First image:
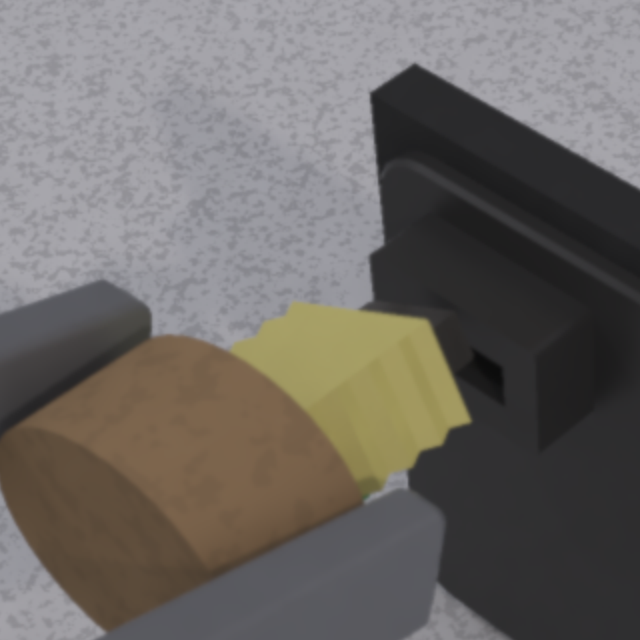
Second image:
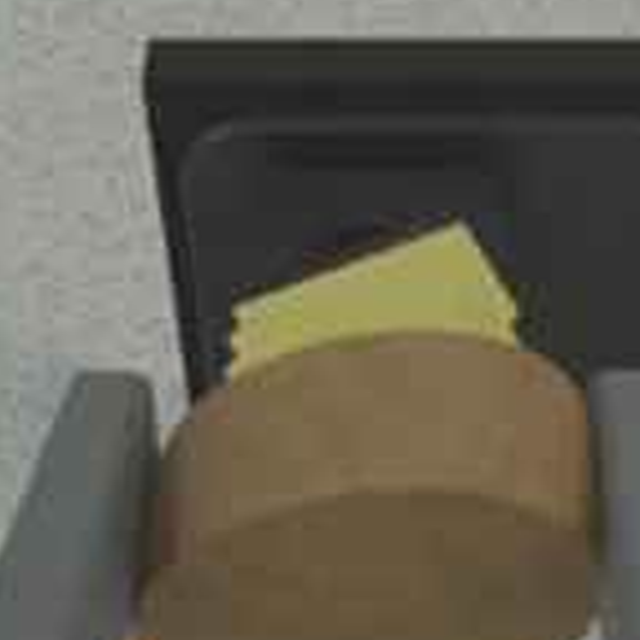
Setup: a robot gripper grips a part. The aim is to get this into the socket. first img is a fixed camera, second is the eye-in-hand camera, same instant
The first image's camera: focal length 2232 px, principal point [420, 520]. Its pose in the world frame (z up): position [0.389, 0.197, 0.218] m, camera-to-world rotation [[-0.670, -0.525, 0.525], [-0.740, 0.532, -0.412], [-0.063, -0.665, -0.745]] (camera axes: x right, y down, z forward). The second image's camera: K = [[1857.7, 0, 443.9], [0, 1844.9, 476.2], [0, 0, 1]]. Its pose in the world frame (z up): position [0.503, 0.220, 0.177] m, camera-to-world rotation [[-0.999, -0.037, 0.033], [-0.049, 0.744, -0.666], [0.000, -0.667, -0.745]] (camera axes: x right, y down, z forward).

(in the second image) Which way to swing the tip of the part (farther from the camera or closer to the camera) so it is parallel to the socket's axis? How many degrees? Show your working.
If it were straight, the part would be seen about 42° from end-on
It's seen about 42° from end-on
Its rear end leans 42 - 42 = 0°
Final answer: 0°
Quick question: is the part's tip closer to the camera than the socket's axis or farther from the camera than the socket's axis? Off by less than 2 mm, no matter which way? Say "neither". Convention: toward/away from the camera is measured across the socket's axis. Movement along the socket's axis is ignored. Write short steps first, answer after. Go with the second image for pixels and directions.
The second image: tip at [377, 264], socket at [384, 288]
The first image: tip at [423, 327], socket at [453, 354]
Let g be the gap along the axis, d the offset away from the second image's camera, and s the offset to the right in the second image
s ≈ -0.7 mm
In the second image it looks -2.1 mm out along the axis: 0.67 g + 0.74 d = -2.1
In the first image it looks -3.9 mm across the axis (down is positive): 0.56 d + 0.83 s = -3.9
Solving: g = 3.4 mm, d = -5.9 mm
Final answer: closer
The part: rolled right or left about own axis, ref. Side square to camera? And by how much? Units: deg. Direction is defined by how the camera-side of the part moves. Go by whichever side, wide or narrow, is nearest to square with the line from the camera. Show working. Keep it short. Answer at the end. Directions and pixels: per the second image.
Across its tip, its midline runs from [313, 288] to [442, 240]
Square to the camera, that would run from [303, 261] to [450, 267]
So it's rolled about 29° left
Final answer: 29° left
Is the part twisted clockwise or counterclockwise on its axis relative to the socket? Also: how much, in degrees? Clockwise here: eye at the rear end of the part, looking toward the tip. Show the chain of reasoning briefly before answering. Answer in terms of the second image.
Across its tip, its midline runs from [313, 288] to [442, 240]
Matched to the socket, that would run from [303, 264] to [450, 264]
So it's rolled about 26° counterclockwise
Final answer: 26° counterclockwise
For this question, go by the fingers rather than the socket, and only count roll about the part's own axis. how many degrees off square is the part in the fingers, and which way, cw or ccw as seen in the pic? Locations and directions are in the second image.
26° ccw
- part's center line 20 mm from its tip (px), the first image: [275, 436]
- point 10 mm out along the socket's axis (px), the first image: [383, 407]
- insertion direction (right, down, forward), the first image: [0.71, -0.56, 0.44]
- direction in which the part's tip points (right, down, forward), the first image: [0.71, -0.56, 0.44]
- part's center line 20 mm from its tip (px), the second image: [371, 425]
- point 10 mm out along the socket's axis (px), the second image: [381, 362]
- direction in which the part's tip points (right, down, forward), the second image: [0.00, -0.75, 0.67]
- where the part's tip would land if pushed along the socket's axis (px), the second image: [377, 239]
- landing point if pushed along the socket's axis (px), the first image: [447, 309]
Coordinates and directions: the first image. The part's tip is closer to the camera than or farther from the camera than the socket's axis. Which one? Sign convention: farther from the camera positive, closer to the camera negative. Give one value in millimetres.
-4.4
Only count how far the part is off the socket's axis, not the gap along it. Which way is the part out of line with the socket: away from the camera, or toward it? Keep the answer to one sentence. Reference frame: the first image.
It is out of line toward the camera.
